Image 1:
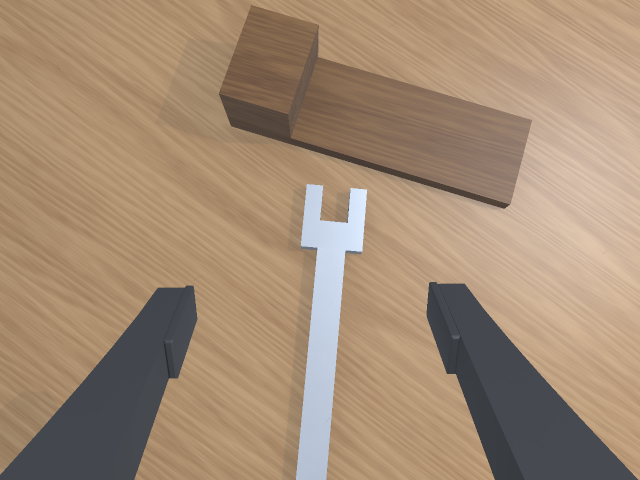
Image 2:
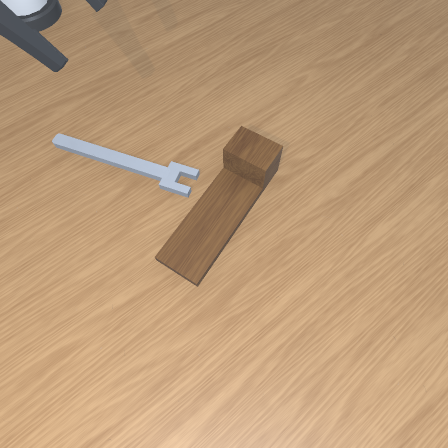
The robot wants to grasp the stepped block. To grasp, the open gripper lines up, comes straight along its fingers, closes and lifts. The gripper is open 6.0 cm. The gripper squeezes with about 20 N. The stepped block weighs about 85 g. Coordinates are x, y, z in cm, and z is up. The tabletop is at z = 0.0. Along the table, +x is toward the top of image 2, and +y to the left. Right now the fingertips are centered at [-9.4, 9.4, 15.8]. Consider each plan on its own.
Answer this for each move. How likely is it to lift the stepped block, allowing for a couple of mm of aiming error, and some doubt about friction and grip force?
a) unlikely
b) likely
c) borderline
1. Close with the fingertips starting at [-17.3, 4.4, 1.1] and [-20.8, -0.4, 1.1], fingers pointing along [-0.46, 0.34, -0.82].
c
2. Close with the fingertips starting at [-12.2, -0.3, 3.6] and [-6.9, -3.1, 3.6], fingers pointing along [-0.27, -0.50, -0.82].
b
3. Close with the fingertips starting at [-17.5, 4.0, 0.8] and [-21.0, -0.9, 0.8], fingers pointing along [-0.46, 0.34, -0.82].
b
